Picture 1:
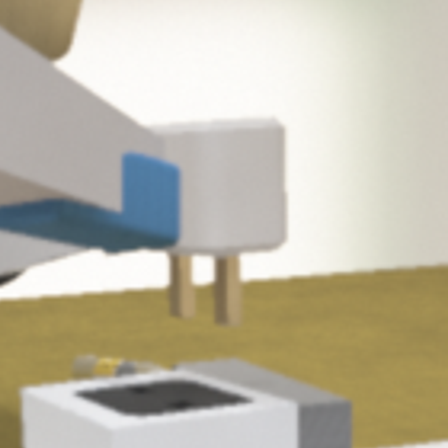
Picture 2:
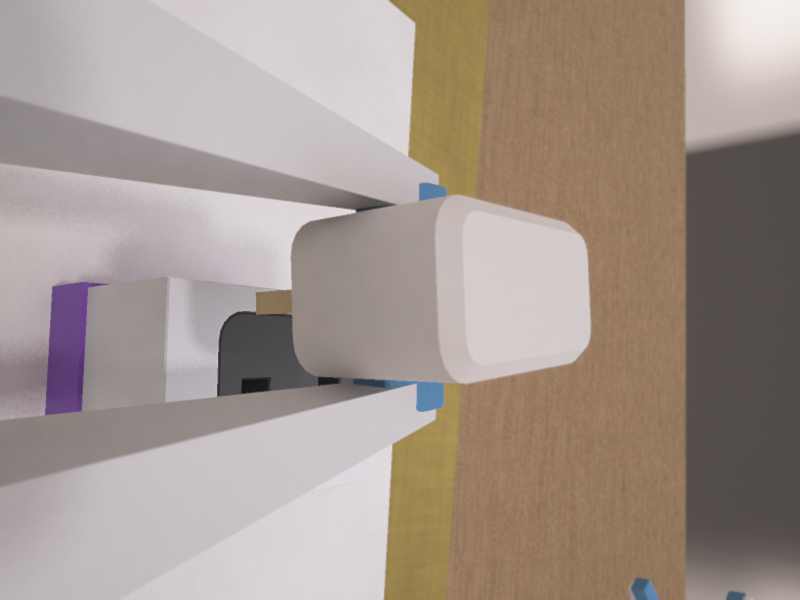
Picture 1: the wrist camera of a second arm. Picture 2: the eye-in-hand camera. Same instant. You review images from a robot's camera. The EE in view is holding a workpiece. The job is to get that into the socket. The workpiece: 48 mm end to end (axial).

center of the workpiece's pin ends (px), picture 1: (204, 321)
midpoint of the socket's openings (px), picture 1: (160, 396)
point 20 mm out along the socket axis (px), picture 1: (157, 313)
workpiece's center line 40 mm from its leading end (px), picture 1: (199, 157)
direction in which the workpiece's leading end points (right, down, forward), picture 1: [0.06, 0.97, 0.23]
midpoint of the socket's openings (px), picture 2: (295, 388)
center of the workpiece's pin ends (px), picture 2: (311, 303)
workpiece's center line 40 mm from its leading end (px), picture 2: (487, 292)
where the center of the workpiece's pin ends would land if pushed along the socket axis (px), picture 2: (260, 306)
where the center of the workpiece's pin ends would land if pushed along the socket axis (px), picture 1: (206, 382)

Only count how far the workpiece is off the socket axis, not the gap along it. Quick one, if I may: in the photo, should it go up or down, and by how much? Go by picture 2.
Down, 17.9 mm

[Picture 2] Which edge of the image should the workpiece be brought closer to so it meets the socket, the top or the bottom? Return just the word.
bottom

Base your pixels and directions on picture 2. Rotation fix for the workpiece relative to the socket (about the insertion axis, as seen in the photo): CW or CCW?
CW

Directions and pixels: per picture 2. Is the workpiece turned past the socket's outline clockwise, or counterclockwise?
counterclockwise

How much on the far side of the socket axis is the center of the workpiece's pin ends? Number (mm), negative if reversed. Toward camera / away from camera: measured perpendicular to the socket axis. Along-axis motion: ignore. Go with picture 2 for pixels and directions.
-10.1
